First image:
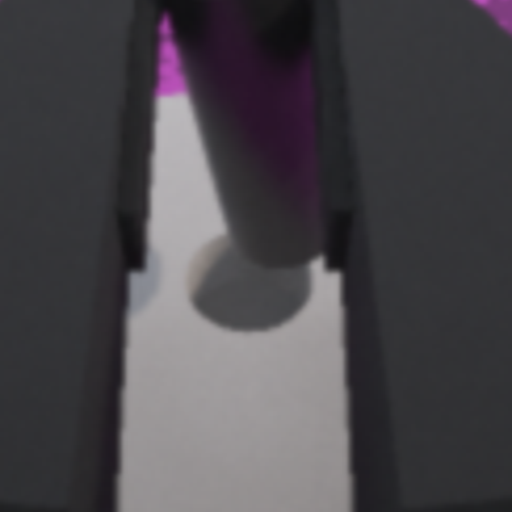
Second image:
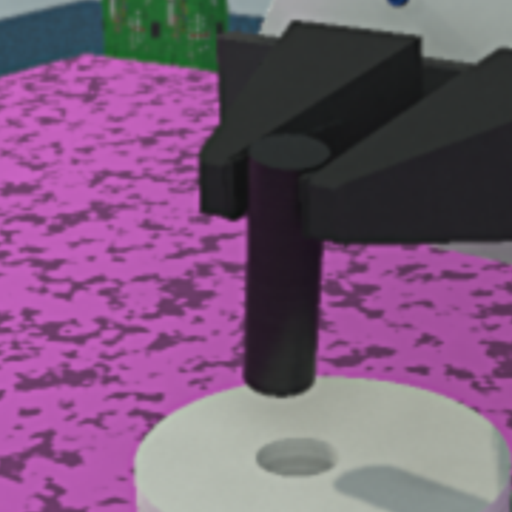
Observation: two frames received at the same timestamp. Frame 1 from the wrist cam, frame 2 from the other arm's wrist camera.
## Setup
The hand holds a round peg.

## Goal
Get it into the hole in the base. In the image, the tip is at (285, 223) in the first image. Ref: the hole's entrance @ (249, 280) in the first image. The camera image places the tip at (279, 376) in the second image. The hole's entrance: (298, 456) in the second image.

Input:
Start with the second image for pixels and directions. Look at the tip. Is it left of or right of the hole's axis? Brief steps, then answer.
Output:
Tip at (279, 376), hole at (298, 456)
Gap along the axis ≈ 13.9 mm
Pushed straight in, it lands at (281, 450)
Its miss has a component of 16.8 px left
Scale that way ≈ 5.94 px/mm
Offset = 16.8 / 5.94 = 2.8 mm
Answer: left

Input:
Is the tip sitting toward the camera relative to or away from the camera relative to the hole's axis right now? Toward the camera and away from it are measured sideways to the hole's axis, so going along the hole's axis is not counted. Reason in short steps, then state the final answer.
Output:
The second image: tip at (279, 376), hole at (298, 456)
The first image: tip at (285, 223), hole at (249, 280)
Let g be the gap along the axis, d the offset away from the second image's camera, and s the offset to the right in the second image
s ≈ -2.8 mm
In the second image it looks 13.3 mm out along the axis: 0.89 g + 0.46 d = 13.3
In the first image it looks 6.4 mm out along the axis: 0.46 g - 0.68 d - 0.57 s = 6.4
Solving: g = 13.8 mm, d = 2.3 mm
Answer: away

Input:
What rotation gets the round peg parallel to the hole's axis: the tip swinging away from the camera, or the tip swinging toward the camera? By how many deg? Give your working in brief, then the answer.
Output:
If it were straight, the round peg would be seen about 65° from end-on
It's seen about 56° from end-on
Its rear end leans 65 - 56 = 9° toward the camera, so its tip points away from the camera
Answer: toward, 9°

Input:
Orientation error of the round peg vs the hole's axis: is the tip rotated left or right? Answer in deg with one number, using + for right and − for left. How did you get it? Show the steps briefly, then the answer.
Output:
Tip at (279, 376)
30 mm back along its center line: (286, 216)
If it were straight, that would be at (274, 203)
The difference has a component of 11.2 px right
At about 6.4 px/mm, that's 11.2 / 6.4 = 1.7 mm
Its rear end leans asin(1.7 / 30) = 3° that way, so its tip points left
Answer: -3
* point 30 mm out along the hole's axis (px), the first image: (251, 142)
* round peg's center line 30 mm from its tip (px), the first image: (242, 35)
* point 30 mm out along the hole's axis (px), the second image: (294, 289)
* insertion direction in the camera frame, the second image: [0.03, 0.93, 0.37]
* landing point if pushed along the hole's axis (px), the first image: (282, 280)
